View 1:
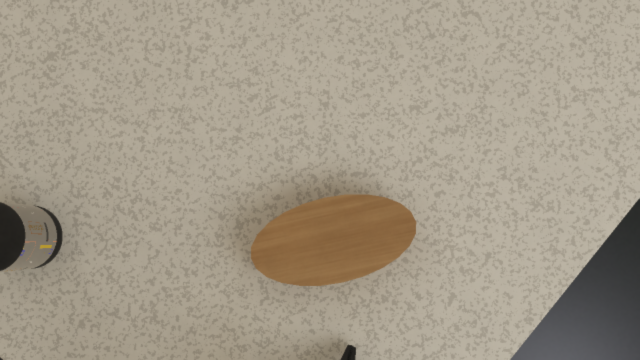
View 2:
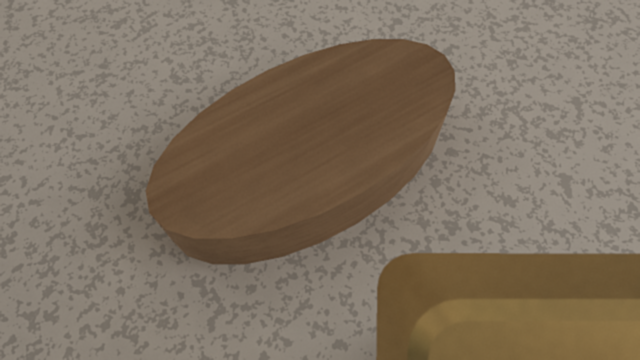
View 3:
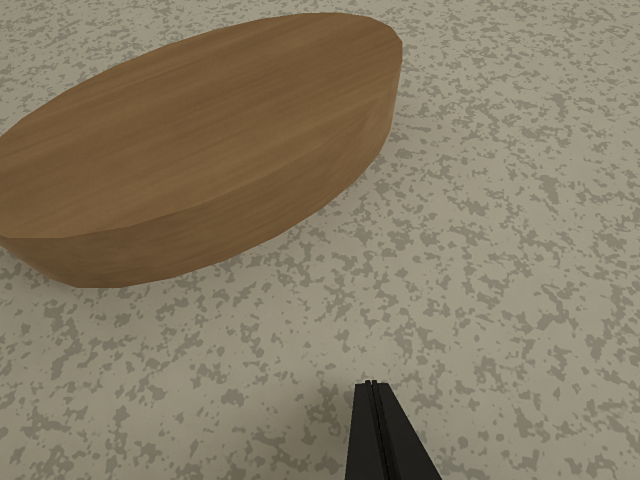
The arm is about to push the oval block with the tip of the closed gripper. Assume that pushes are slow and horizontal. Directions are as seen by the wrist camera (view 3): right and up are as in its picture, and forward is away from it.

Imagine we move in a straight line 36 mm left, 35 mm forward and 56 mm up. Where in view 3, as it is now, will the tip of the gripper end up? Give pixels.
(249, 187)

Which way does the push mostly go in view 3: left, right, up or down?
up

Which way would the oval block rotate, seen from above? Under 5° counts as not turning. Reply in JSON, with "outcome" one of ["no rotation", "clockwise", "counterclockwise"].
{"outcome": "no rotation"}

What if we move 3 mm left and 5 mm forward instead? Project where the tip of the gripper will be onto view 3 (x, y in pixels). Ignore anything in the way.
(355, 390)
